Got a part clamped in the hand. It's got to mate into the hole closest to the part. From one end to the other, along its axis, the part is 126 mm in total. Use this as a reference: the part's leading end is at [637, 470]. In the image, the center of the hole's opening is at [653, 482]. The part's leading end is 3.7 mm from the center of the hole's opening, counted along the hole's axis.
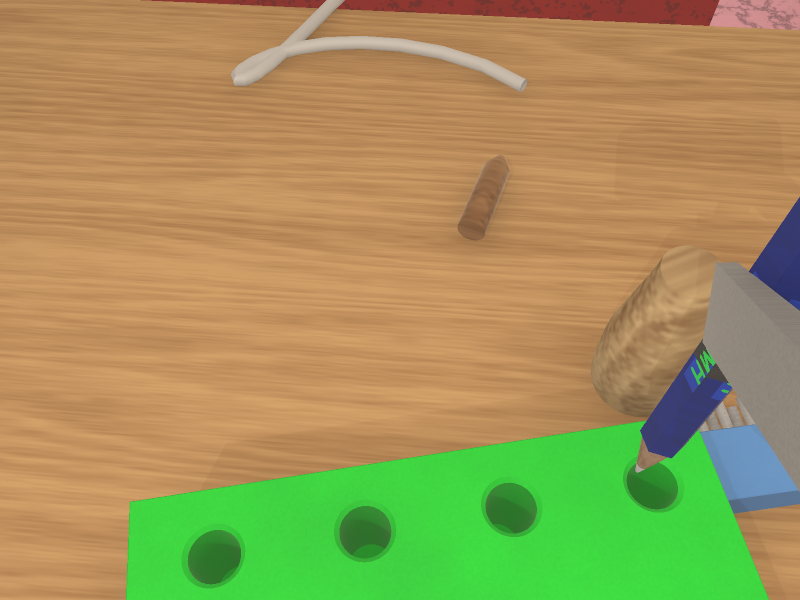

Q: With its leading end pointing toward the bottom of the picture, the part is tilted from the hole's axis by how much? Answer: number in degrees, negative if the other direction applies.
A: -0.7

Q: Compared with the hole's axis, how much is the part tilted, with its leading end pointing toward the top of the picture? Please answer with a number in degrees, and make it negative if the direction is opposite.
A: 0.7

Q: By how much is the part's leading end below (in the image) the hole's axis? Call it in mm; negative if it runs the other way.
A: -2.0

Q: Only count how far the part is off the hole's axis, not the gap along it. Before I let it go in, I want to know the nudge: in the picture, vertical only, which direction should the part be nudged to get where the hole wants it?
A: Down
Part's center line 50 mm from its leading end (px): [701, 387]
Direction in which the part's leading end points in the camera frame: [0.01, 0.54, 0.84]
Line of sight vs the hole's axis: 26.3°
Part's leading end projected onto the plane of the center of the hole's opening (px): [633, 475]
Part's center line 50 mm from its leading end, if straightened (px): [700, 384]
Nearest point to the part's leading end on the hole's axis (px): [657, 477]
